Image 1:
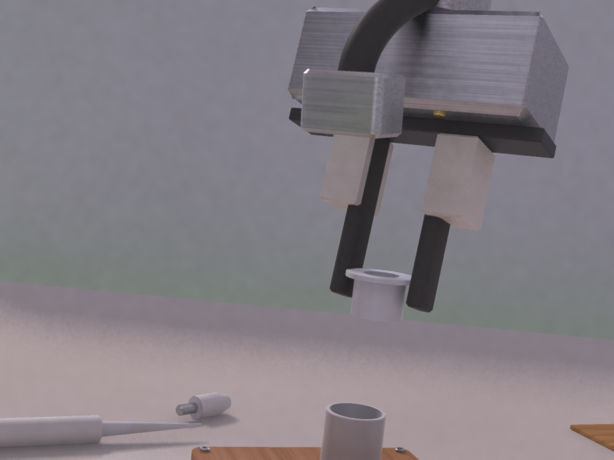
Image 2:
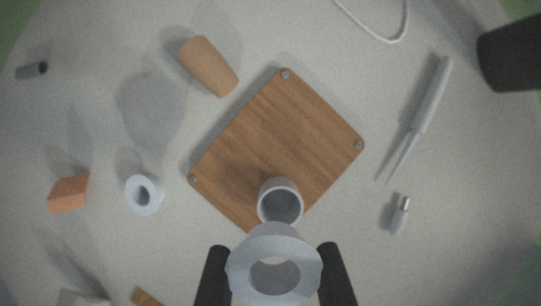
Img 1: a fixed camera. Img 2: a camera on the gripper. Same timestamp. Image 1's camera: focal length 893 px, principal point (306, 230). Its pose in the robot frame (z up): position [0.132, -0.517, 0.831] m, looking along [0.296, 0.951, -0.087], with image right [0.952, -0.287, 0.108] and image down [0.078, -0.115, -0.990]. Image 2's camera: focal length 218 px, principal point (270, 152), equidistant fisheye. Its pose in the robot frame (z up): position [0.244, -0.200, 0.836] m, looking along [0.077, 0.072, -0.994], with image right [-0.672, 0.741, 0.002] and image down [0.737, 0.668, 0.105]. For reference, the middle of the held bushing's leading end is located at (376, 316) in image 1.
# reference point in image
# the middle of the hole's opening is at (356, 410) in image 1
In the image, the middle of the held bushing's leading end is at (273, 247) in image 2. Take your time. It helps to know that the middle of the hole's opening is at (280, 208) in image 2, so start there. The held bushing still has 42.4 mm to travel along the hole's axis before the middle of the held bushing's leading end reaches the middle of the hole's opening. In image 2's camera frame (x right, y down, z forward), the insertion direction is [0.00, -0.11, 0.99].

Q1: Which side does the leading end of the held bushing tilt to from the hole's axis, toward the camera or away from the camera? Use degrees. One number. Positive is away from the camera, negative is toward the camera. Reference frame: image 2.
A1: 0
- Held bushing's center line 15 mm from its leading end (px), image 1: (380, 281)
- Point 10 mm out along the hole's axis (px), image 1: (358, 388)
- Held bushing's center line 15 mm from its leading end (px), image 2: (274, 271)
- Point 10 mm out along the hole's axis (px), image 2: (281, 215)
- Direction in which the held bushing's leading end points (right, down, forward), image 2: [0.00, -0.11, 0.99]
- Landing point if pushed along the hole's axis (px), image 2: (272, 208)
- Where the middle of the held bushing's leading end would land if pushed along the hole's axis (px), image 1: (364, 413)
